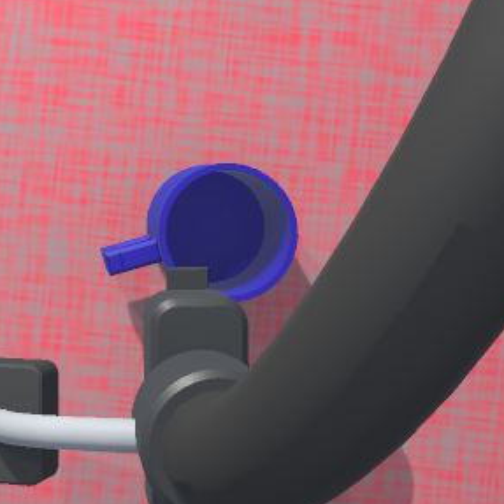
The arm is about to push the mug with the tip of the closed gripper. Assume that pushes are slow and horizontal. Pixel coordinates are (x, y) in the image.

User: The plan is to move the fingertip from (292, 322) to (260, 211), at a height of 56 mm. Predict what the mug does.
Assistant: It slides, and turns counterclockwise by about 50° (seen from above).

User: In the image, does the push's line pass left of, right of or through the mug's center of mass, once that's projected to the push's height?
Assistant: Right of it

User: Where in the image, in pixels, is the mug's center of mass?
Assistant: (204, 232)

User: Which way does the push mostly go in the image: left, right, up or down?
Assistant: up
